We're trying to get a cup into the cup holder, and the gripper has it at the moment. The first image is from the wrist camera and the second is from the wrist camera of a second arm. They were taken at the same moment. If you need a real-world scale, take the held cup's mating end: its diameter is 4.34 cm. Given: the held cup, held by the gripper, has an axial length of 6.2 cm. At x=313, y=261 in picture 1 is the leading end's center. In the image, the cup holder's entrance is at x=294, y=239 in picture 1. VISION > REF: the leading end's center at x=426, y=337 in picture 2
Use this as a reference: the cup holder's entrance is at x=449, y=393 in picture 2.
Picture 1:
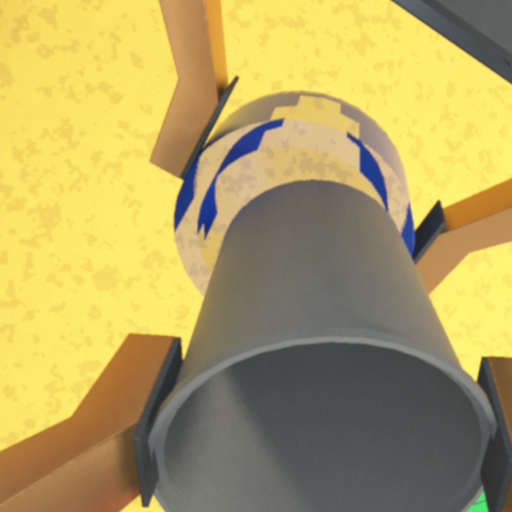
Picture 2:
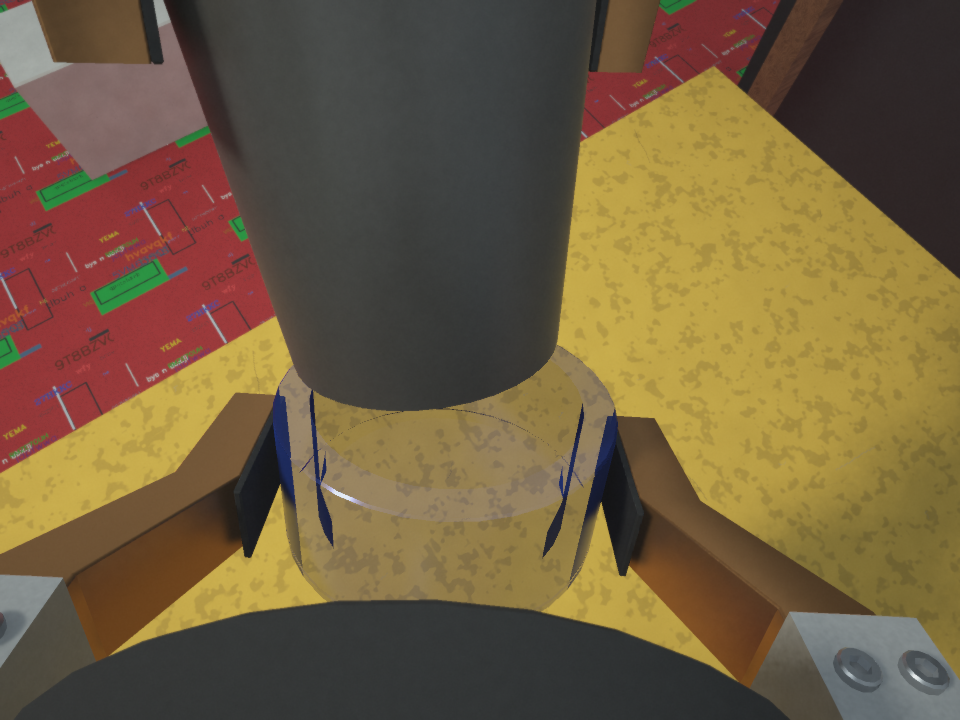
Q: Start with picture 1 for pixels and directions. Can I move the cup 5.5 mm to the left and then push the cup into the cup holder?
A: Not yet. Swing the cup's rear end 6° to the left and 5° toward the viewer, pivoting on its leading end. Then make that move, and guide it straight in.
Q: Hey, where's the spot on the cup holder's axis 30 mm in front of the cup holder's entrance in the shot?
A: x=282, y=300
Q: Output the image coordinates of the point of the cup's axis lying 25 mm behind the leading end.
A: x=317, y=328
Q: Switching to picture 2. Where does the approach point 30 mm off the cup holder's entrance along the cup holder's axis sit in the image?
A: x=459, y=239
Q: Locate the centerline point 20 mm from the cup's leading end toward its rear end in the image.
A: x=413, y=219
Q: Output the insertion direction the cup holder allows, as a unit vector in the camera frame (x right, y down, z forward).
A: [-0.08, 0.85, 0.53]
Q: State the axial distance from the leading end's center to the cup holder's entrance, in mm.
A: 14.0 mm
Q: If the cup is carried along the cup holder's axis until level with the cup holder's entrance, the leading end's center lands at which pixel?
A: x=423, y=405
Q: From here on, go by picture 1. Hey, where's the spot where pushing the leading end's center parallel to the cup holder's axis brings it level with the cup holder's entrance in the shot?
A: x=316, y=236
